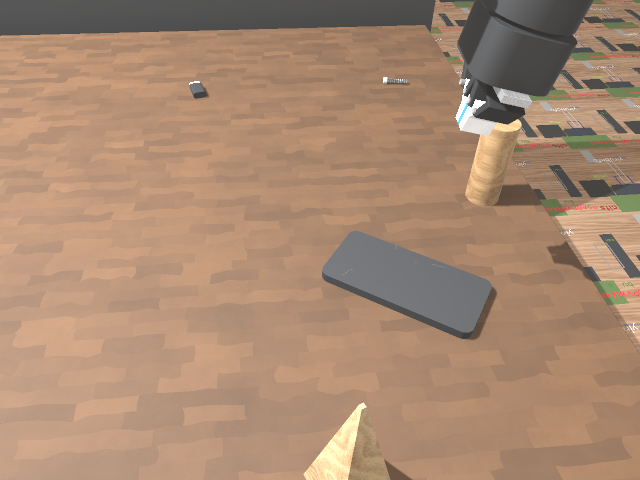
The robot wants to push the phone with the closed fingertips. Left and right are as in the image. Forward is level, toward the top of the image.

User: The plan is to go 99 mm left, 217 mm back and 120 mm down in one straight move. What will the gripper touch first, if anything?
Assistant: The pyramid
